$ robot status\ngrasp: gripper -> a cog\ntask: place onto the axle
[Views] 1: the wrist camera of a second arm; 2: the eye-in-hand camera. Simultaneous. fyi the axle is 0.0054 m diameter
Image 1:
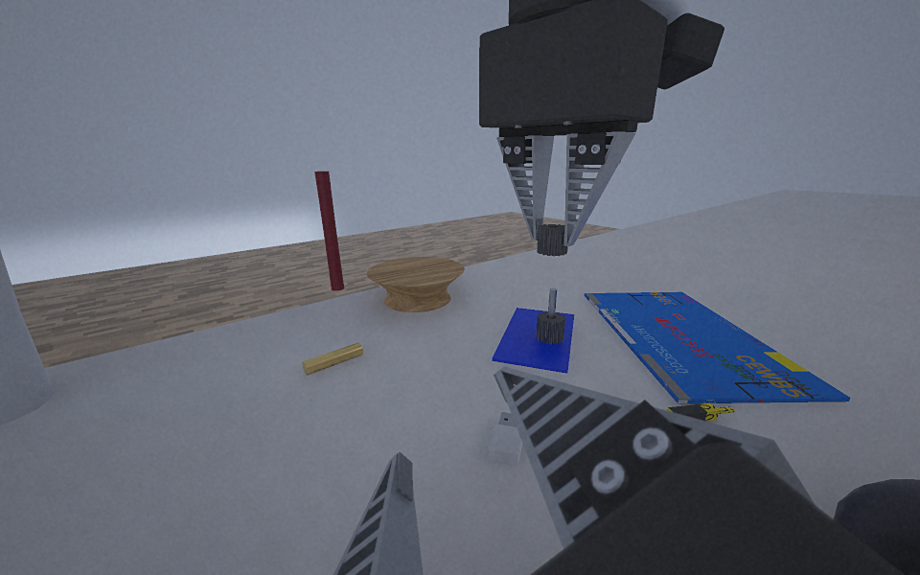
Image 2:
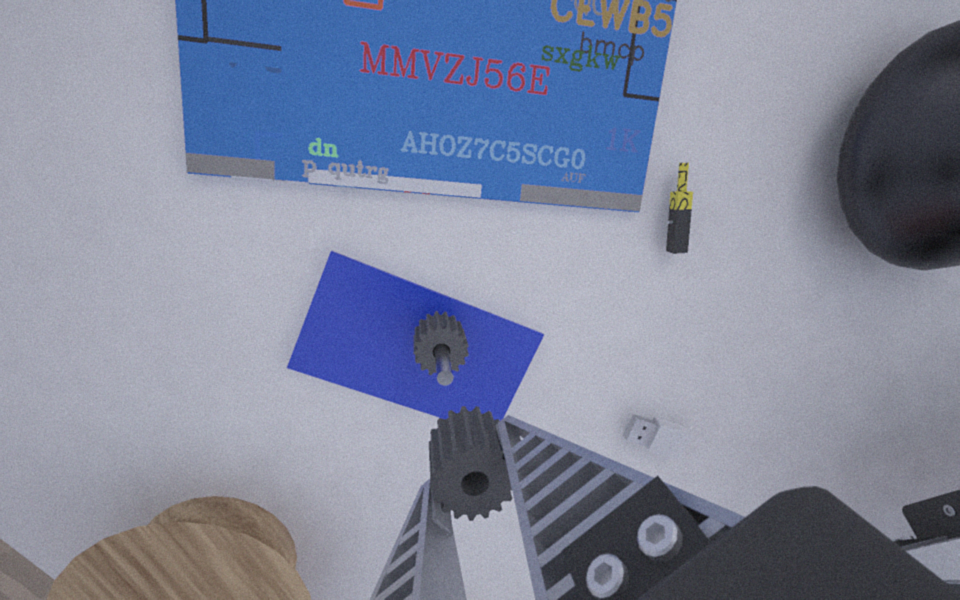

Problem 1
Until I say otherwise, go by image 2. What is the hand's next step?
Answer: Shift the cog 3.4 mm to the left and 5.2 mm toward the viewer. Then push it straight on.
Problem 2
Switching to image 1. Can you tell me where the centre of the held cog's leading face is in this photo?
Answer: (551, 252)
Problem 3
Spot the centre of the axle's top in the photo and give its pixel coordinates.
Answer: (553, 289)
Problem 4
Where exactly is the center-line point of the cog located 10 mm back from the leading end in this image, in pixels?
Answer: (552, 238)
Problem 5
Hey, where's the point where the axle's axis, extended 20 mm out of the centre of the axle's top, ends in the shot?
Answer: (555, 263)
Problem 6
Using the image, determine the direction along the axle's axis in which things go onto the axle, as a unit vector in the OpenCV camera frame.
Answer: [0.01, 0.94, 0.35]
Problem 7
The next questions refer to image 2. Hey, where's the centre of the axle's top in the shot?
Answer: (445, 378)
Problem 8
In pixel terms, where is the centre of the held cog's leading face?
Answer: (467, 440)
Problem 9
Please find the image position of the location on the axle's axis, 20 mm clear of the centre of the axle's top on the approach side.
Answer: (449, 408)
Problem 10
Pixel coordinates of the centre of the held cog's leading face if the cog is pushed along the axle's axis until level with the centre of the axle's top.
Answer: (457, 390)
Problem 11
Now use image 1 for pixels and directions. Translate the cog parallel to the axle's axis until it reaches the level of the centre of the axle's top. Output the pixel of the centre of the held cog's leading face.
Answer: (548, 291)
